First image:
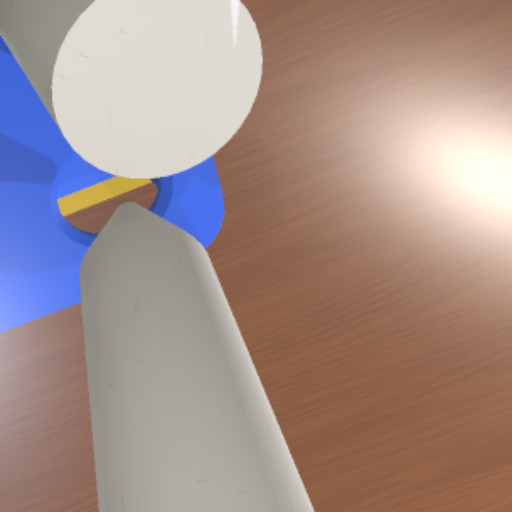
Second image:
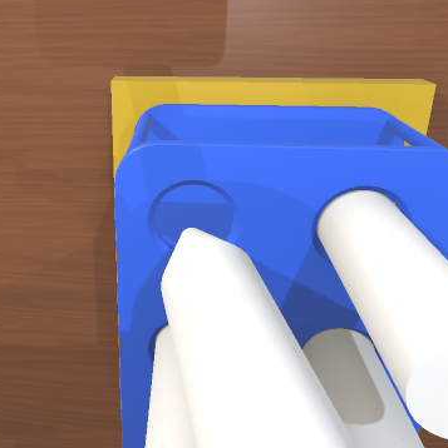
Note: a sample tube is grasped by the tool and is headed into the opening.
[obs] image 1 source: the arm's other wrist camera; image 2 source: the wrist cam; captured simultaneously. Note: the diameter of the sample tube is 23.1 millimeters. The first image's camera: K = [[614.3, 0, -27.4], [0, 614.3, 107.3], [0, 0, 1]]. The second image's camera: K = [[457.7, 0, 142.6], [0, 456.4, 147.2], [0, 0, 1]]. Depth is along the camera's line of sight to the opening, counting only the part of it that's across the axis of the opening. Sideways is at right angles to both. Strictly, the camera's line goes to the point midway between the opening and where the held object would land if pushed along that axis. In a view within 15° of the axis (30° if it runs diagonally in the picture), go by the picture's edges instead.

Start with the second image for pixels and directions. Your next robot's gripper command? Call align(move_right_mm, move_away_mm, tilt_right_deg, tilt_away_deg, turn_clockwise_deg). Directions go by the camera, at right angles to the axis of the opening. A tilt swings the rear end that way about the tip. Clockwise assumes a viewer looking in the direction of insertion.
align(0.8, 0.4, -12, -3, 0)
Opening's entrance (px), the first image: (111, 194)
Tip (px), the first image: (129, 214)
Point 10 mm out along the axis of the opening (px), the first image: (127, 217)
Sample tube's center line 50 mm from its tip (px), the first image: (178, 414)
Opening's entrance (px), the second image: (193, 223)
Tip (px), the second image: (190, 236)
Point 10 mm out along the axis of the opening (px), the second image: (193, 240)
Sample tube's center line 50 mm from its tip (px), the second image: (247, 383)
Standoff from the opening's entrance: 9 mm
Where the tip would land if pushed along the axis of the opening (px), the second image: (190, 221)
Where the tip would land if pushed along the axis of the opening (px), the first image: (116, 194)
